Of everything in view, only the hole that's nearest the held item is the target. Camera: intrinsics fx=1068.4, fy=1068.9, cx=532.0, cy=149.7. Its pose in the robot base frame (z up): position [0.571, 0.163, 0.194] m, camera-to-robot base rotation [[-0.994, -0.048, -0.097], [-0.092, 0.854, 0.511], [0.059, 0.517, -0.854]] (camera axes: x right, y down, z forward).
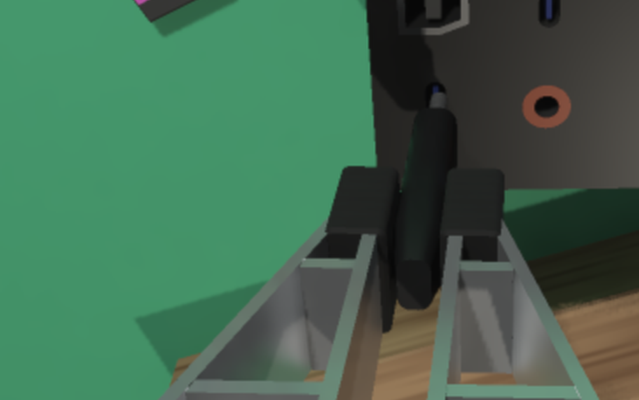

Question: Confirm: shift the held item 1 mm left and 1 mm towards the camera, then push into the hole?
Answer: No. Tilt the held item's back end 3° right, pivoting on its tip. Then make that move, and guide it straight in.

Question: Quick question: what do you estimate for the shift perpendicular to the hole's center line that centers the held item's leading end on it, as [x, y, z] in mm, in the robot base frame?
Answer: [0.6, -0.7, 0.0]

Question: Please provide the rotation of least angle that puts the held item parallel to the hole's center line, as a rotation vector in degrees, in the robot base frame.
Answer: [0, -3, 0]

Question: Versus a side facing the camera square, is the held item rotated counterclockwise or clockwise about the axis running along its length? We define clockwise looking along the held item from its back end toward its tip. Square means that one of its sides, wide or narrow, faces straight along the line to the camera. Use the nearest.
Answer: Counterclockwise

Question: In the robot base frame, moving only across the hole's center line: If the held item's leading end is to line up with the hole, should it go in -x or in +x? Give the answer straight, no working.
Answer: +x
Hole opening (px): (436, 108)
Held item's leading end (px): (440, 115)
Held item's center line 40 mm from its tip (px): (414, 281)
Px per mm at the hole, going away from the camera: 5.8
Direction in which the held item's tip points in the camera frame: [0.00, -0.52, 0.85]
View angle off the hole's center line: 29°
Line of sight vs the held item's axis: 30°
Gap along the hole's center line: 1 mm
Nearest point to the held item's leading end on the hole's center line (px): (435, 111)
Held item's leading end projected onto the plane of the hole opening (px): (440, 112)
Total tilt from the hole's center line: 3°
